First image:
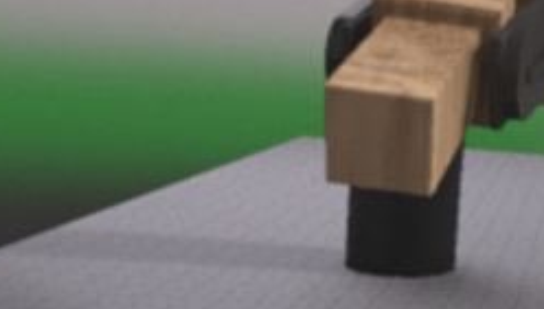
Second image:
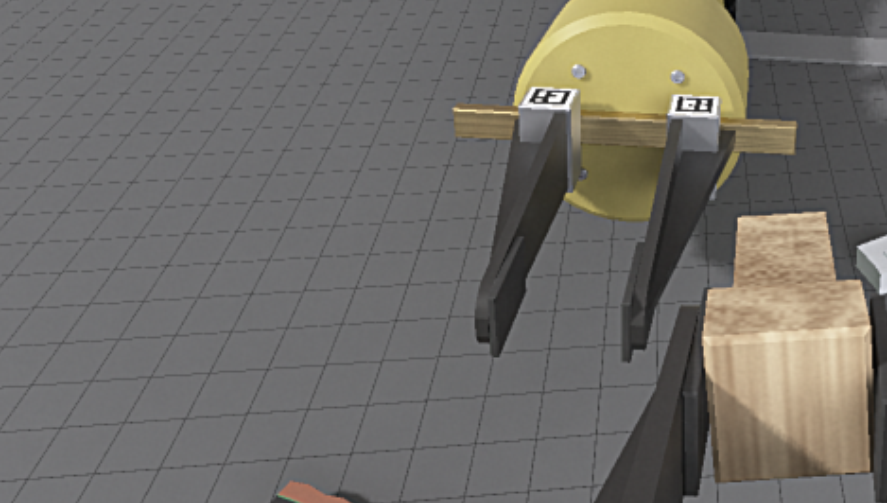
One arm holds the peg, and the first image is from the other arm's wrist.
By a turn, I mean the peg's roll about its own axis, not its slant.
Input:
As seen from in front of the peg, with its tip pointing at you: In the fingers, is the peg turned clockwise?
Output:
Yes
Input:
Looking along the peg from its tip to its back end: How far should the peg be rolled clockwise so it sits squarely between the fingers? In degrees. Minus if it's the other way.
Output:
-5
